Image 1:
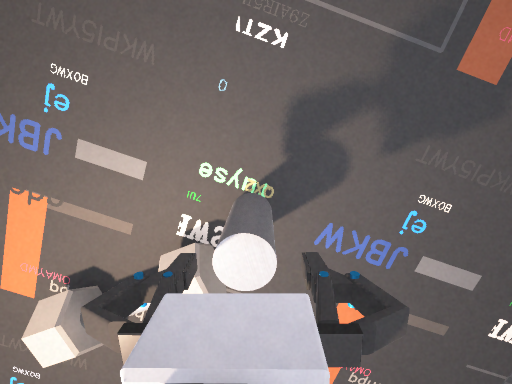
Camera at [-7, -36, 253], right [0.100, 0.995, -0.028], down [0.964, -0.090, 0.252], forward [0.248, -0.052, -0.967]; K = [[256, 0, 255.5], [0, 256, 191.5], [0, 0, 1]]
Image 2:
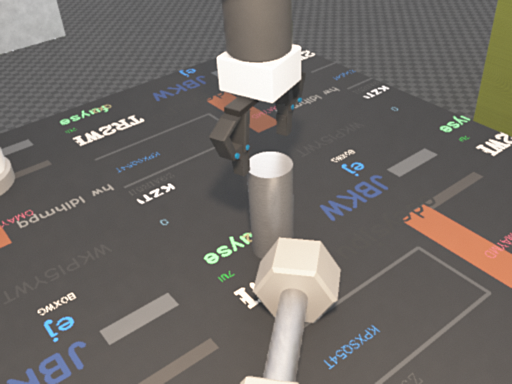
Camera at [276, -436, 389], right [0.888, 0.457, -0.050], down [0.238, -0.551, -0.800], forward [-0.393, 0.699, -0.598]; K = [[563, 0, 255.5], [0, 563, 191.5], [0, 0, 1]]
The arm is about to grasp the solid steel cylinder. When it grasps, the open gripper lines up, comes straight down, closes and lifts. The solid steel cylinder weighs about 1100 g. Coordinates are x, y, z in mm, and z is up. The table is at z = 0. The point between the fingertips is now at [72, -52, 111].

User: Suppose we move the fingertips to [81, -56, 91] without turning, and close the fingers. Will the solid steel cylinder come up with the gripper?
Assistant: Yes

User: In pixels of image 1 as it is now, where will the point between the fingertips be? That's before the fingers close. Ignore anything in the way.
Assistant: [247, 258]
